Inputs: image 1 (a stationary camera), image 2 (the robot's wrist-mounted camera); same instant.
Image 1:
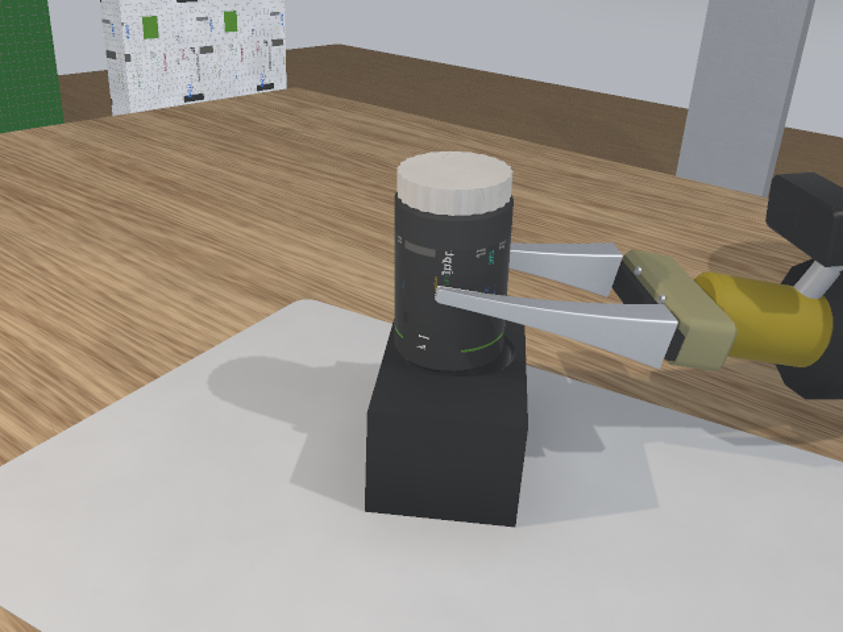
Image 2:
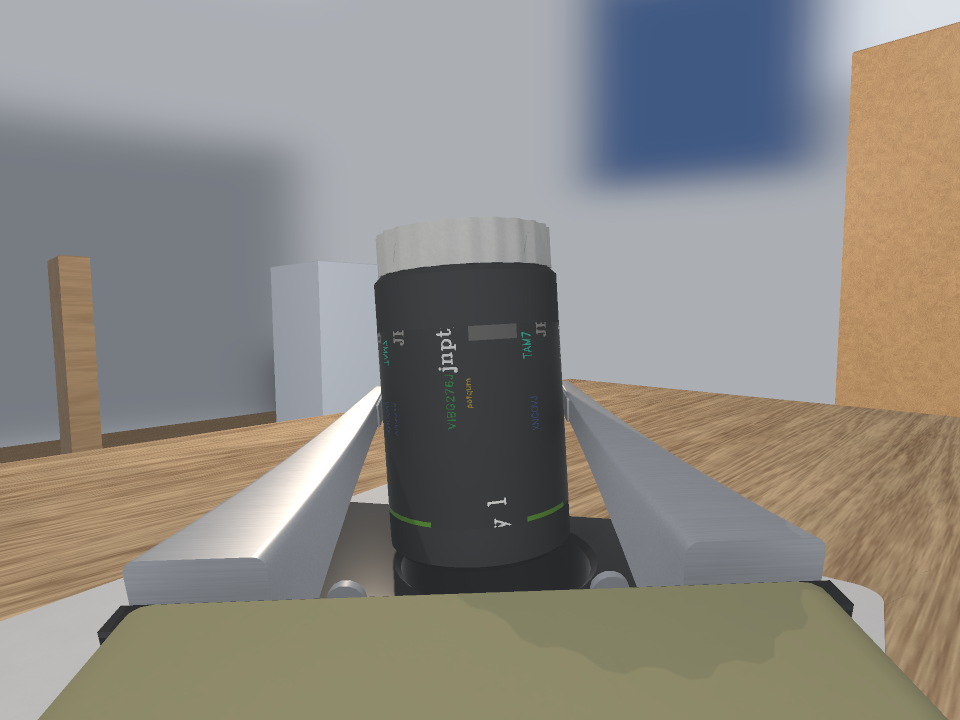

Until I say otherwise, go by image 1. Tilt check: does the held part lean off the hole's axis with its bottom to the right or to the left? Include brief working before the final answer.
Bottom at [448, 344]
50 mm back along its center line: [451, 257]
If it were straight, that would be at [455, 255]
The difference has a component of 3.4 px to the left
At about 2.03 px/mm, that's 3.4 / 2.03 = 1.7 mm
Its back end leans asin(1.7 / 50) = 2° that way, so its bottom points to the right
Answer: right
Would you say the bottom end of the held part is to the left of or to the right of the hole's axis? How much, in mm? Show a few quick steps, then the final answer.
Bottom at [448, 344], hole at [456, 346]
Gap along the axis ≈ 3.7 mm
Pushed straight in, it lands at [448, 350]
Its miss has a component of 8.0 px to the left
Scale that way ≈ 1.91 px/mm
Offset = 8.0 / 1.91 = 4.2 mm
Answer: left, 4.2 mm
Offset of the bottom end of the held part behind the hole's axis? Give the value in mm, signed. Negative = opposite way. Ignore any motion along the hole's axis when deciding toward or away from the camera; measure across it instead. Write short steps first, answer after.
Image 1: bottom at [448, 344], hole at [456, 346]
Image 2: bottom at [481, 536], hole at [495, 554]
Let g be the gap along the axis, d the offset away from image 1's camera, and s the offset to the right in image 1
s ≈ -4.2 mm
In image 1 it looks 0.8 mm out along the axis: 0.88 g + 0.47 d = 0.8
In image 2 it looks -4.5 mm across the axis (right is positive): 0.99 d - 0.14 s = -4.5
Solving: g = 3.7 mm, d = -5.1 mm
Answer: -5.1
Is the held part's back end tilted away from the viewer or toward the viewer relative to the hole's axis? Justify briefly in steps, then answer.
If it were straight, the held part would be seen about 62° from end-on
It's seen about 59° from end-on
Its back end leans 62 - 59 = 3° toward the viewer, so its bottom points away from the viewer
Answer: toward
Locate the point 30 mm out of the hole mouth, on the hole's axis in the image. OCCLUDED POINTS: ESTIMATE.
[460, 295]
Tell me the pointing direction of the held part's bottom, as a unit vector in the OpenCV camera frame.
[-0.01, 0.87, 0.49]
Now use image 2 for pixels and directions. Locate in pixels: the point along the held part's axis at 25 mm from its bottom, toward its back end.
[476, 458]
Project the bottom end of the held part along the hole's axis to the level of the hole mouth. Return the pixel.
[481, 547]
